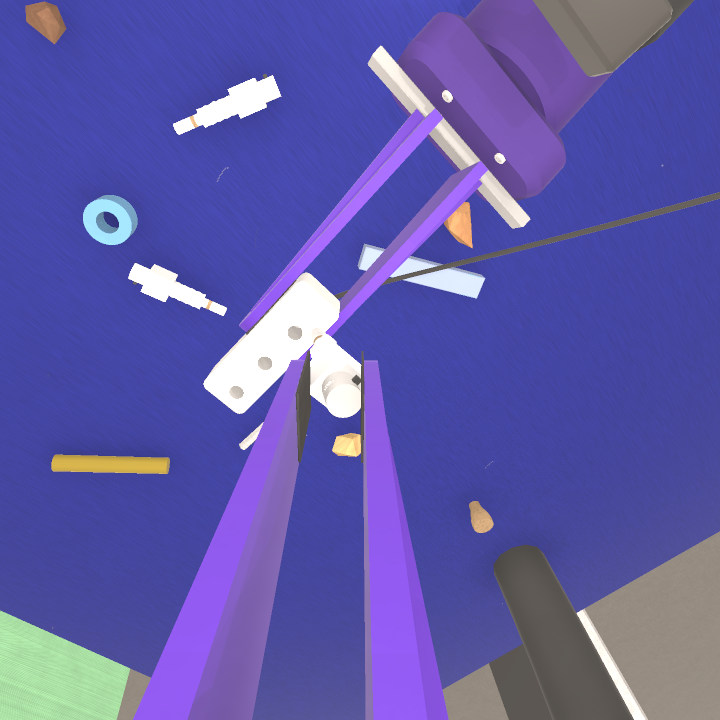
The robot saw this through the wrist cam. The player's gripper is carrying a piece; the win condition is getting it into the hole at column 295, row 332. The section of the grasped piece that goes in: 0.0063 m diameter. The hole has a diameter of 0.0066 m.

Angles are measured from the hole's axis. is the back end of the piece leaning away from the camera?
no
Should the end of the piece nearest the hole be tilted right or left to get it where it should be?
right
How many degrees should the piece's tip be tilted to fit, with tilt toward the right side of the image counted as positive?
11°
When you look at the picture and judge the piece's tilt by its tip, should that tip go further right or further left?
The tip should go further right.
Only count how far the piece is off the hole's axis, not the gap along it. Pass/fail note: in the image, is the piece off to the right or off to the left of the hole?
Off to the right
